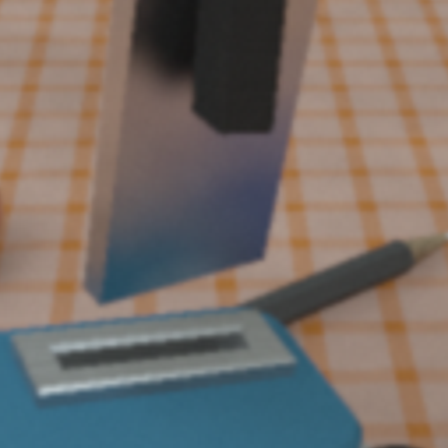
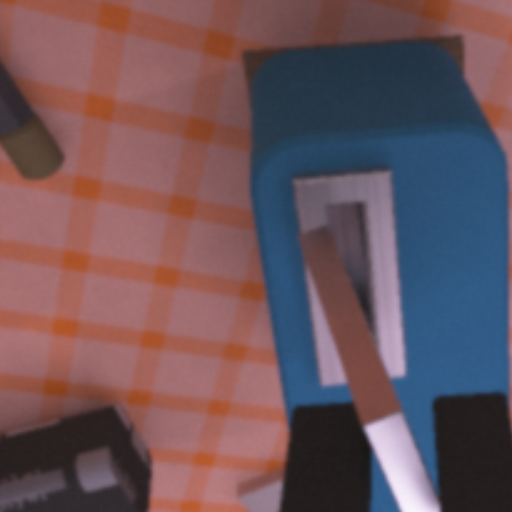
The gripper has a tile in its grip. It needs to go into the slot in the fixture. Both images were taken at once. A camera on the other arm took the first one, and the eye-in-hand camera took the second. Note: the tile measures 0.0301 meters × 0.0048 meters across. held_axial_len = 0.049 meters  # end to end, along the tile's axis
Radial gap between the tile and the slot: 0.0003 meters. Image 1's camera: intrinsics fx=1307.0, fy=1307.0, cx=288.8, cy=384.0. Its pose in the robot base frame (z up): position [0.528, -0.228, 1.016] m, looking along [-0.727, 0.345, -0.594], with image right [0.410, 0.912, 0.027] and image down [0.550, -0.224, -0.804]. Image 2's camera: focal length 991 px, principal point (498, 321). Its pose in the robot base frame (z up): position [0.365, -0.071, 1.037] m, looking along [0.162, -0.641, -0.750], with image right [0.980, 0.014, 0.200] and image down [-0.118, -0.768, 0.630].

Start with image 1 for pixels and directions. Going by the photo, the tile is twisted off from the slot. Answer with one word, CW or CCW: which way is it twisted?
CCW

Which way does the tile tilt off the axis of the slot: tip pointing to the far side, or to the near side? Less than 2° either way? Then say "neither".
Far side

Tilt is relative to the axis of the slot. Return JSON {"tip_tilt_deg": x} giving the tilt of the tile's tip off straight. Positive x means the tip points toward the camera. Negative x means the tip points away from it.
{"tip_tilt_deg": -6}

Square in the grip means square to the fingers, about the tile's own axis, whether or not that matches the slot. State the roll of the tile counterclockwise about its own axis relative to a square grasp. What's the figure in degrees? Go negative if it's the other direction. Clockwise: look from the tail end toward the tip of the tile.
14

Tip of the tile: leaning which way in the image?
Left

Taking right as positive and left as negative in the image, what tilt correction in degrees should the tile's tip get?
2°

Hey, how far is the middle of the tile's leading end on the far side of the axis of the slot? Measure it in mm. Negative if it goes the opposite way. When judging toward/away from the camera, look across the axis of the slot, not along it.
3.2

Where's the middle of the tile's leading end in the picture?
(176, 274)

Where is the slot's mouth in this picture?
(155, 346)

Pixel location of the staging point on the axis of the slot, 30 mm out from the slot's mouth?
(174, 168)

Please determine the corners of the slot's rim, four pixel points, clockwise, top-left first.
(54, 347), (240, 327), (253, 345), (64, 367)

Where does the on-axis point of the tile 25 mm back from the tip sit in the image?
(199, 130)

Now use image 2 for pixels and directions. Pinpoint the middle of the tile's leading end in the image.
(344, 305)

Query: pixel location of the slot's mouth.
(354, 286)

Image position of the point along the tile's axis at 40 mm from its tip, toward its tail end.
(403, 461)

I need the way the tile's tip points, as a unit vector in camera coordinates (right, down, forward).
[-0.31, -0.52, 0.80]

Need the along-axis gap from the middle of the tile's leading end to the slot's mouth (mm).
11.2 mm

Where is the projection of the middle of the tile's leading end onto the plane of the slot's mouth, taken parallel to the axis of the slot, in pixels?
(339, 272)

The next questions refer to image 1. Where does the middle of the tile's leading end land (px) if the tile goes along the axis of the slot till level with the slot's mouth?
(169, 337)

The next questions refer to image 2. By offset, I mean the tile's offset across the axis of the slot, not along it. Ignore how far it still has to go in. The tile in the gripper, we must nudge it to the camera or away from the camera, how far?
Away from the camera, 3.2 mm.

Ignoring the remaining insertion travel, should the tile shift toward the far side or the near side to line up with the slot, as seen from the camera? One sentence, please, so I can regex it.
It should shift toward the far side.
